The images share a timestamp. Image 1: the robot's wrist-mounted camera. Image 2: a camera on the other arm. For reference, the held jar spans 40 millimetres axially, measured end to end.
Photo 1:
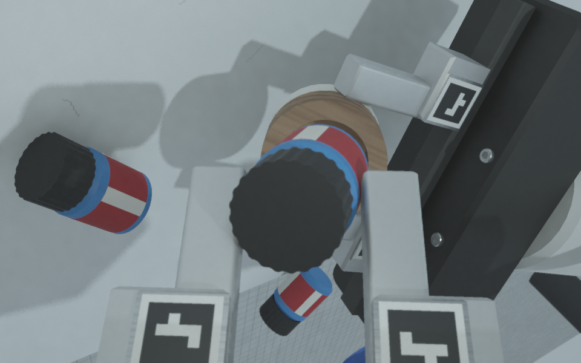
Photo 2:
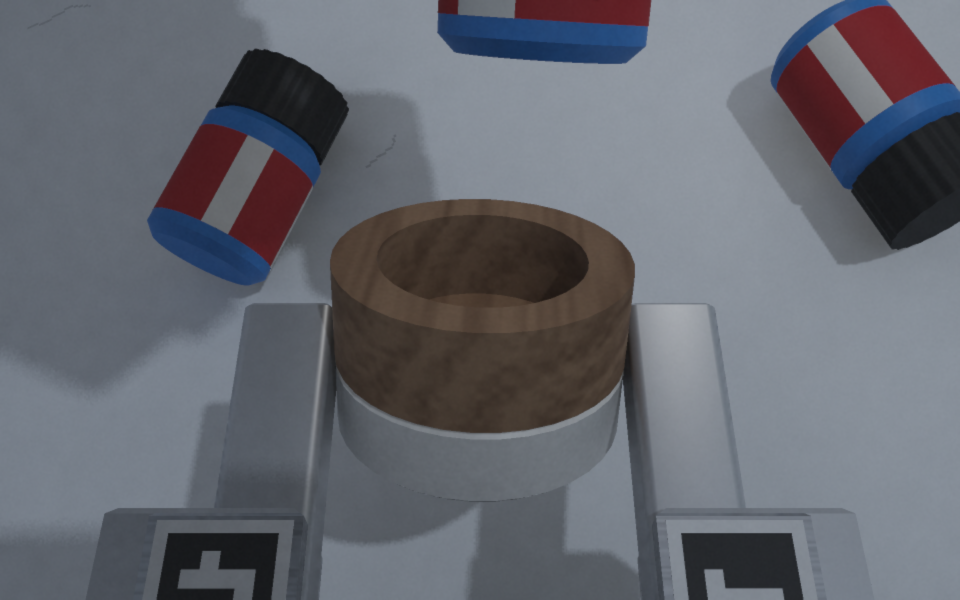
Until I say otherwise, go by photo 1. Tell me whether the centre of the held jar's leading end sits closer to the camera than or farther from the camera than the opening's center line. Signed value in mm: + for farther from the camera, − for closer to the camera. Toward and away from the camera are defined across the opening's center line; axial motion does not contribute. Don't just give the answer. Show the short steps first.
Photo 1: leading end at (321, 169), opening at (323, 162)
Photo 2: leading end at (539, 56), opening at (482, 256)
Let g be the gap along the axis, d the offset away from photo 1's camera, and s the offset to the right in photo 1
s ≈ -0.5 mm
In photo 1 it looks 1.7 mm out along the axis: 0.33 g + 0.94 d = 1.7
In photo 2 it looks 23.3 mm out along the axis: 0.9 g - 0.18 d - 0.39 s = 23.3
Solving: g = 24.3 mm, d = -6.7 mm
Answer: -6.7

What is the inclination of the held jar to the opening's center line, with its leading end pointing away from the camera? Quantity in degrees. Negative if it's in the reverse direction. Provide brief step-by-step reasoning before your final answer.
Leading end at (321, 169)
30 mm back along its center line: (296, 203)
If it were straight, that would be at (321, 219)
The difference has a component of 14.9 px closer to the camera
At about 4.44 px/mm, that's 14.9 / 4.44 = 3.4 mm
Its rear end leans asin(3.4 / 30) = 7° that way, so its leading end points farther from the camera
Answer: 7

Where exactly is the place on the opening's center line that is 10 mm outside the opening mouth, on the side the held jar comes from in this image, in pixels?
(323, 174)

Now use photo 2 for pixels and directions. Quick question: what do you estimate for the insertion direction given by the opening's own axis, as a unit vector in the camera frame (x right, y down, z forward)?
[-0.03, 0.88, 0.47]

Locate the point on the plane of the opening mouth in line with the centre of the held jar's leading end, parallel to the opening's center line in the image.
(528, 247)

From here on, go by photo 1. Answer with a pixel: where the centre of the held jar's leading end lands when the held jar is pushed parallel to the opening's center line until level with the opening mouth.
(321, 141)
